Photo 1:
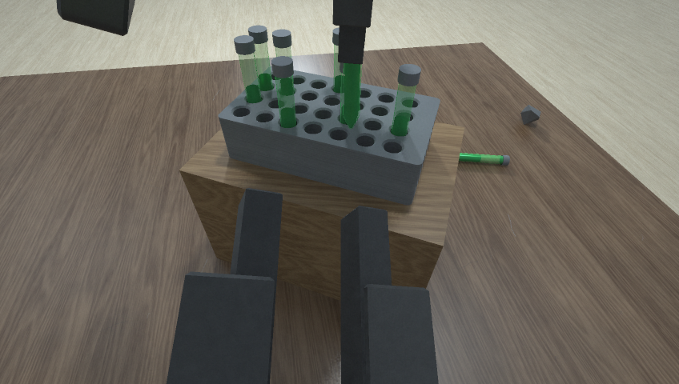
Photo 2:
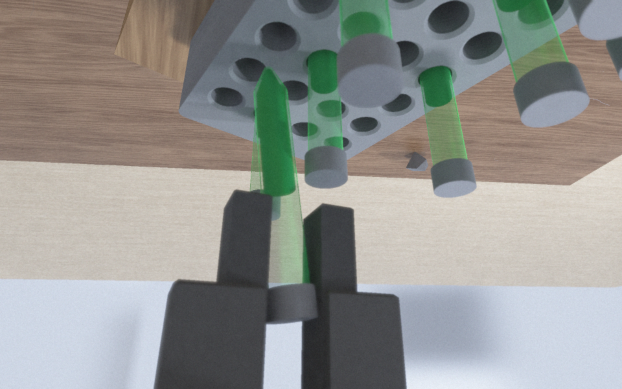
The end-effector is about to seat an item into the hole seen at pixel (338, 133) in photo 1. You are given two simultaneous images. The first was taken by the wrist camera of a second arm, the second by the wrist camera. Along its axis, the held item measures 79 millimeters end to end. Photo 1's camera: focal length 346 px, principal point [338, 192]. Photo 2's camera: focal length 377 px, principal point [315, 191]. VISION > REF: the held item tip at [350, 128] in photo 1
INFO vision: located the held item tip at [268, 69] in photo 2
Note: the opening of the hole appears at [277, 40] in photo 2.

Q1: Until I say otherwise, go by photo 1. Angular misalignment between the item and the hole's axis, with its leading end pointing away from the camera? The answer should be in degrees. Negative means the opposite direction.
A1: -7

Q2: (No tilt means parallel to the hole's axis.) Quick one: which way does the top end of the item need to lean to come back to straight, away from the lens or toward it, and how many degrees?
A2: Toward the lens, 7°

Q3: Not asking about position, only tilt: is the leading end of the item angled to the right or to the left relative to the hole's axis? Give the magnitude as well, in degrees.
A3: 1 degree right

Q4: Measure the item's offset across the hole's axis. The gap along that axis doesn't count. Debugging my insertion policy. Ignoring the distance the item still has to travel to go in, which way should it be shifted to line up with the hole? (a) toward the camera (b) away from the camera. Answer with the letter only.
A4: b

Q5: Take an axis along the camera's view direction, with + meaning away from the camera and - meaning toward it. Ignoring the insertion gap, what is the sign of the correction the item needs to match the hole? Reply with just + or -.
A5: +

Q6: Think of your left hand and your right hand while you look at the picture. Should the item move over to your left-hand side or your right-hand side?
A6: It should move over to the left-hand side.
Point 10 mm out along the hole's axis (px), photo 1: [339, 120]
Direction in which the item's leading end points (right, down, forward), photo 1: [0.00, 0.77, 0.64]
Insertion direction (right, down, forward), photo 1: [-0.02, 0.69, 0.72]
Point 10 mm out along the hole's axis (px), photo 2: [276, 64]
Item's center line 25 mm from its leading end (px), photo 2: [274, 134]
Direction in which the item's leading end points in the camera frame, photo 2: [-0.12, -0.91, 0.39]
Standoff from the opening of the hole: 5.4 mm
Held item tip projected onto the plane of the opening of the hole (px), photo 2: [269, 56]
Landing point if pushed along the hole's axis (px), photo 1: [350, 134]
